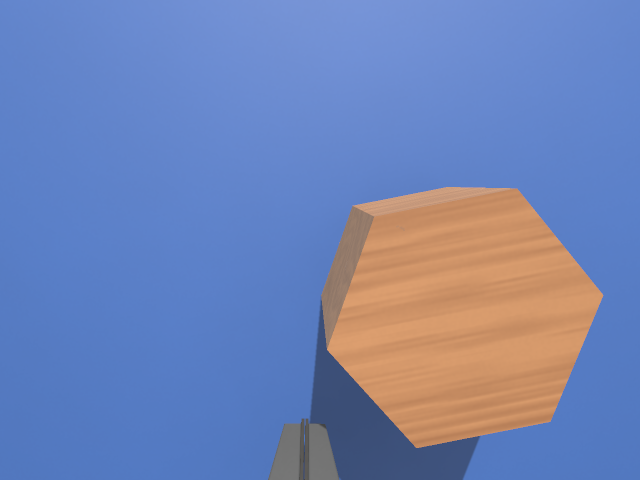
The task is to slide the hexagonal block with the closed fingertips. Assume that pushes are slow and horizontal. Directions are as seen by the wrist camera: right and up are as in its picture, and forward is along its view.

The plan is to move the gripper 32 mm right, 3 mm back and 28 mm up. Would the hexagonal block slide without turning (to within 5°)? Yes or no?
No
